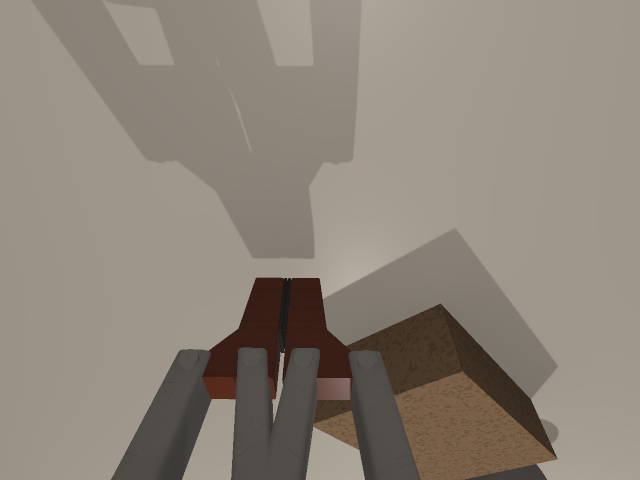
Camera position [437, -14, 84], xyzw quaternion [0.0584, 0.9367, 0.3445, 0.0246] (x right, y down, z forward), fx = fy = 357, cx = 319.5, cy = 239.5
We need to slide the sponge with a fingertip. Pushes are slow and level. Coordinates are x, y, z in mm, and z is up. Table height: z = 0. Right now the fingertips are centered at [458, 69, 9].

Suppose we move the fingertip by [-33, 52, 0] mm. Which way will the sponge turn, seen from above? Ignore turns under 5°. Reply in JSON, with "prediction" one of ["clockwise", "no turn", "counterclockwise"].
{"prediction": "no turn"}
